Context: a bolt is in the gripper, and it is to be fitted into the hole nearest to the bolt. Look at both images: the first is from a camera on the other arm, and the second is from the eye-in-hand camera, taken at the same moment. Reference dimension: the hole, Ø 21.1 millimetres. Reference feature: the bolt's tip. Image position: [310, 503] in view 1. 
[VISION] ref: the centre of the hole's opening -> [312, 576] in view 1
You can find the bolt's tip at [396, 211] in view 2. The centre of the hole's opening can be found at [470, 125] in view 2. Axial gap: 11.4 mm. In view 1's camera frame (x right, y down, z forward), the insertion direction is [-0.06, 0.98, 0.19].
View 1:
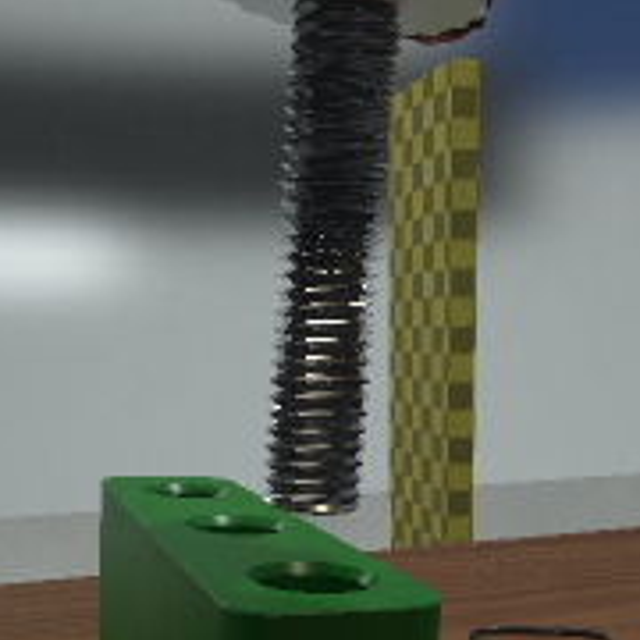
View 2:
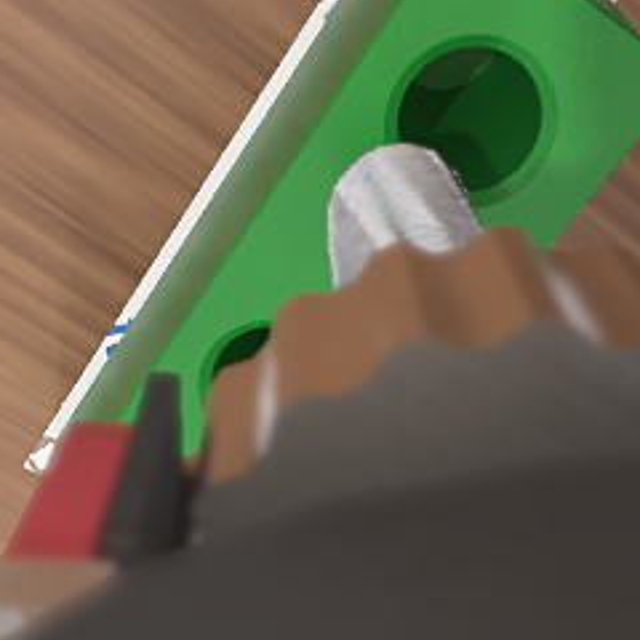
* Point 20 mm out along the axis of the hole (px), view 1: [318, 469]
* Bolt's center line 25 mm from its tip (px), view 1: [320, 376]
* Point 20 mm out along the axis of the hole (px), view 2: [481, 167]
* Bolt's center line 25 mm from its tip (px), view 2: [410, 266]
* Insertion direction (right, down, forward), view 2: [0.07, -0.56, 0.82]
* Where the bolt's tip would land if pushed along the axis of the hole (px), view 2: [394, 185]
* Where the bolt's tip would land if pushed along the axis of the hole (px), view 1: [308, 560]
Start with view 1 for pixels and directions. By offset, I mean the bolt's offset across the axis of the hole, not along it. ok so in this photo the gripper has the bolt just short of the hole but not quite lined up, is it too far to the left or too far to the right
too far to the left
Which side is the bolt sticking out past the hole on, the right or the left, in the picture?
left
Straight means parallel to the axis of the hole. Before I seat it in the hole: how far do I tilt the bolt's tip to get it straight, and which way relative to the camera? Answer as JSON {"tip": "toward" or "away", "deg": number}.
{"tip": "toward", "deg": 3.8}
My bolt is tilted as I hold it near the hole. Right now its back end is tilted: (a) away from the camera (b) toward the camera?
b
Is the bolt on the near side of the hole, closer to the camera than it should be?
No
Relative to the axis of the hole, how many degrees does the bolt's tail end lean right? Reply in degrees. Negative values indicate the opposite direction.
1.5
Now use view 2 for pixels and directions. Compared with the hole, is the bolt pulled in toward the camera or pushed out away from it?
Pushed out
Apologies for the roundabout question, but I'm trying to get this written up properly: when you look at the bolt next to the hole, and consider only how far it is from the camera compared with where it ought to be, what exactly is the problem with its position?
It's too far from the camera
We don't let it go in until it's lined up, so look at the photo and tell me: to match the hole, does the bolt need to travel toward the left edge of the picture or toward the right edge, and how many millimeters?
Toward the right edge, 12.3 mm
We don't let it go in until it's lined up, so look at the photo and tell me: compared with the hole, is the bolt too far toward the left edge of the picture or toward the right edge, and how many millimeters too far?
Toward the left edge, 12.3 mm
